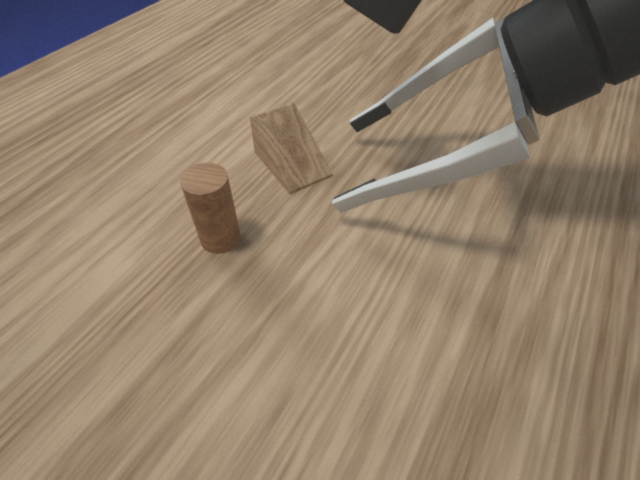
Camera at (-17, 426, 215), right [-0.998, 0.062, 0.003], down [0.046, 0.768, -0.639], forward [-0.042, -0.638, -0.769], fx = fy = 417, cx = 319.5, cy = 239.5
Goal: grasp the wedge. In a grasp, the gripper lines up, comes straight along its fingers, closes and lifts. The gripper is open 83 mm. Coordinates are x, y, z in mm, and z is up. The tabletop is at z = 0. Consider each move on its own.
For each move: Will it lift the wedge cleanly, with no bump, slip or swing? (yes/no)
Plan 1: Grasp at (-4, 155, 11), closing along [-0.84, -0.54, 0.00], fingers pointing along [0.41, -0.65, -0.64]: yes
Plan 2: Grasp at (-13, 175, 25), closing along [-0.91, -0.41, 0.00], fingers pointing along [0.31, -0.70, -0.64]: no
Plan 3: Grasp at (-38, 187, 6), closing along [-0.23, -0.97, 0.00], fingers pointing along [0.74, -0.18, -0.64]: no
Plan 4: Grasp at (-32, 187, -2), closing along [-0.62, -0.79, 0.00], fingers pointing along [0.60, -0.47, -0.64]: no
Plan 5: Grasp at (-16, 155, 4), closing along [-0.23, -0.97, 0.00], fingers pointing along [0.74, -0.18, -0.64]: no
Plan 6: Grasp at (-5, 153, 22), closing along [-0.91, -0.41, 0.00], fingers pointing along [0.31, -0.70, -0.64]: yes
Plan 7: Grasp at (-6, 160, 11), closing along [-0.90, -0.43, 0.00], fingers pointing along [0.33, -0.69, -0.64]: yes
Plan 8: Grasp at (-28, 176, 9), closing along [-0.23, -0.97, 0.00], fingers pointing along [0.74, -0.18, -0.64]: no
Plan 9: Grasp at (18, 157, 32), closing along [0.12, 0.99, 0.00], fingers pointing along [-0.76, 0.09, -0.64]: no
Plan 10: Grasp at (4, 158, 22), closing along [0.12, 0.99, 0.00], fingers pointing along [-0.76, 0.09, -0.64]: no
